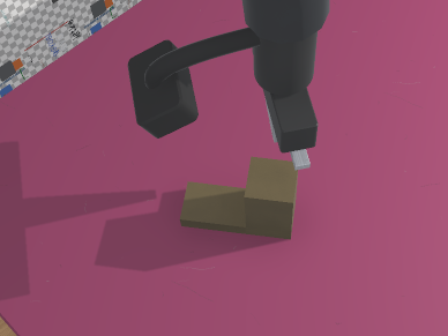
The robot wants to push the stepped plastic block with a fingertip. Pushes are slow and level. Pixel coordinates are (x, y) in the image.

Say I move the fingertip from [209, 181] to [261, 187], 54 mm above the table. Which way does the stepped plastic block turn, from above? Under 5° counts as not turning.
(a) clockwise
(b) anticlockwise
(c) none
c

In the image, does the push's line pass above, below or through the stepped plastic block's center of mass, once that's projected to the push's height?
Through it

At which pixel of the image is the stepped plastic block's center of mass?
[258, 201]

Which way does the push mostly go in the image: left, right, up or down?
right
